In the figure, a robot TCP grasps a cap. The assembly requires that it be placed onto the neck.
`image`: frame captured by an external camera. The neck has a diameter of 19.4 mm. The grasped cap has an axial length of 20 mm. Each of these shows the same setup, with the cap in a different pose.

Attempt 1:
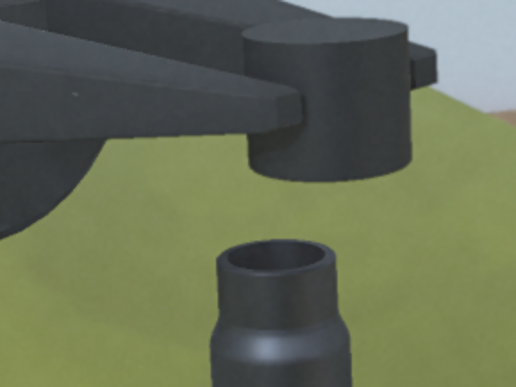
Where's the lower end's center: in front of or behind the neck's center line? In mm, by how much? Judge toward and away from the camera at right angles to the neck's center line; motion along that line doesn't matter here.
12.3 mm in front
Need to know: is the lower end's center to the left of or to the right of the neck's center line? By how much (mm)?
9.0 mm right
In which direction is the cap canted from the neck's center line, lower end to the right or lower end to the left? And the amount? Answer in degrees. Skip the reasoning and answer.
0.0 deg

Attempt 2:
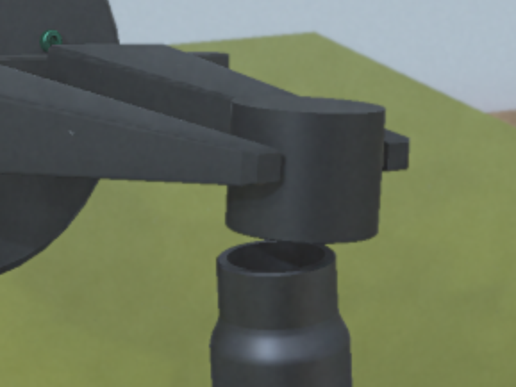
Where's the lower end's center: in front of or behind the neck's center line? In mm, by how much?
0.5 mm behind
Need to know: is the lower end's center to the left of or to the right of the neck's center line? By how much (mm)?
4.3 mm right
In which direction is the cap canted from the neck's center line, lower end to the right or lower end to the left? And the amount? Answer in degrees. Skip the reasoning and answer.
5.6 deg left

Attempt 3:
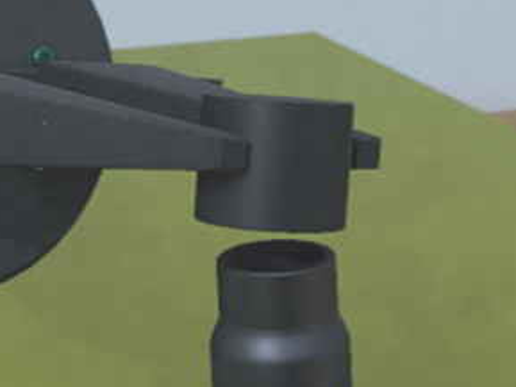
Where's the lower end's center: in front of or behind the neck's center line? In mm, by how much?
2.1 mm behind
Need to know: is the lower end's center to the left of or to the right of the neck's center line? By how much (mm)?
0.7 mm left
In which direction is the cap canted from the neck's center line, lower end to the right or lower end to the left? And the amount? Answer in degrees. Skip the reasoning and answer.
6.5 deg left

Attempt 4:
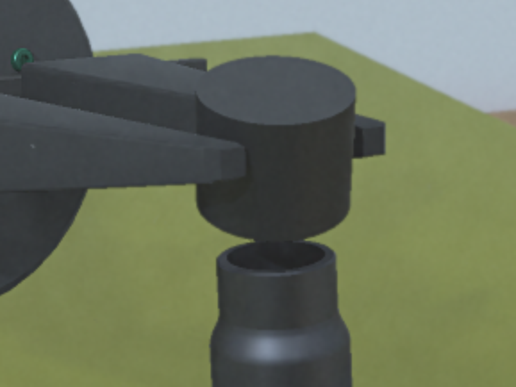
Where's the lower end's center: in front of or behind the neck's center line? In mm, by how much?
0.3 mm in front
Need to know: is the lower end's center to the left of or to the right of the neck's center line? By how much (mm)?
0.0 mm
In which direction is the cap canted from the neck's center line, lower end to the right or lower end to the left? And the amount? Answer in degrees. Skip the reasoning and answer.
3.6 deg left

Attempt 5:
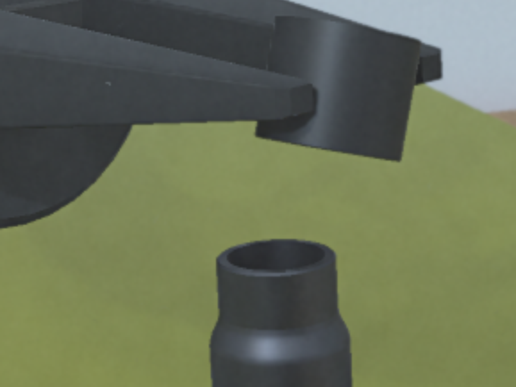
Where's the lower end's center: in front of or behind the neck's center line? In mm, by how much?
11.0 mm behind
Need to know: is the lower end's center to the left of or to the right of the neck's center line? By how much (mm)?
9.1 mm right
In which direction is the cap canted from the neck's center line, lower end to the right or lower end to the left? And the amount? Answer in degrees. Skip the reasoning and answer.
12.2 deg left
